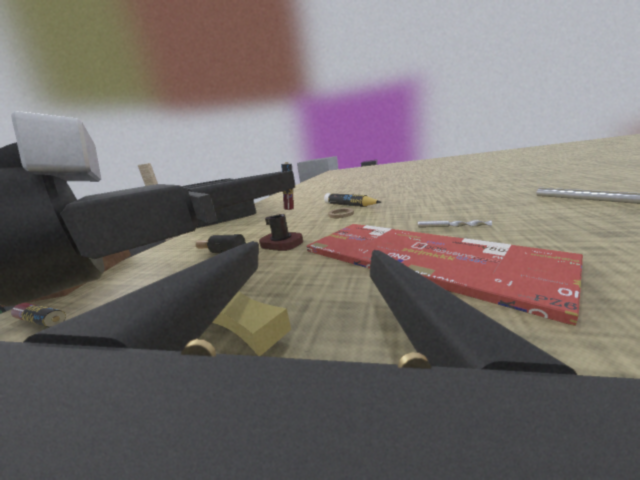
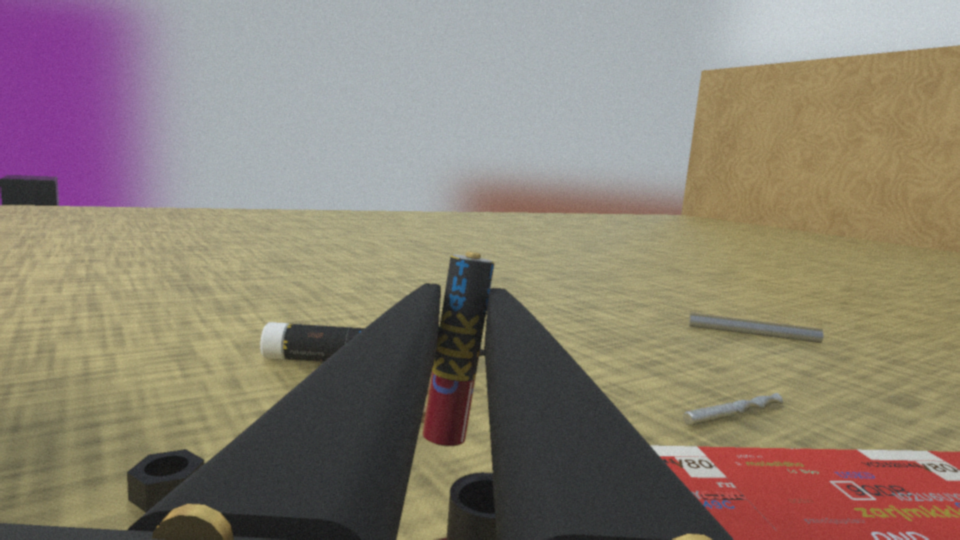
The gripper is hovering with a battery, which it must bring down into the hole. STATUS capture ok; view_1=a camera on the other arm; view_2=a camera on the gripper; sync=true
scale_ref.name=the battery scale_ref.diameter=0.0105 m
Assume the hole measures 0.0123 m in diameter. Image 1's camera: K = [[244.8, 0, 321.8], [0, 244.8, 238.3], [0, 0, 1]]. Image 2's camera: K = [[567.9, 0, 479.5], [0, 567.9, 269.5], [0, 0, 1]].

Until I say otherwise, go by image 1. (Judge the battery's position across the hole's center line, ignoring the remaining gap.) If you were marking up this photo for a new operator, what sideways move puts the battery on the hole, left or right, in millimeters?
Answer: Left, 12.9 mm
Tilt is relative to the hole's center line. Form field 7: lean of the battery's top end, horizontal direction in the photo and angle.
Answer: Right, 7°
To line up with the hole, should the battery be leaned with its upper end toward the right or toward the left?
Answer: Its upper end should be leaned toward the left.
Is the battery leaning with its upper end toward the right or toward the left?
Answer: Its upper end is leaning toward the right.
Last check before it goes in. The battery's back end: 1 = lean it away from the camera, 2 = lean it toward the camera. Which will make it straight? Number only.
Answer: 1
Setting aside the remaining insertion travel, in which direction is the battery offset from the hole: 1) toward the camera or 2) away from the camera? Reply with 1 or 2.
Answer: 2
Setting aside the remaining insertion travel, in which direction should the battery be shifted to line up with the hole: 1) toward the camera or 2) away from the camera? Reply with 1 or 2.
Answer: 1
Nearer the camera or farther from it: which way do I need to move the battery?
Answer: Nearer the camera.
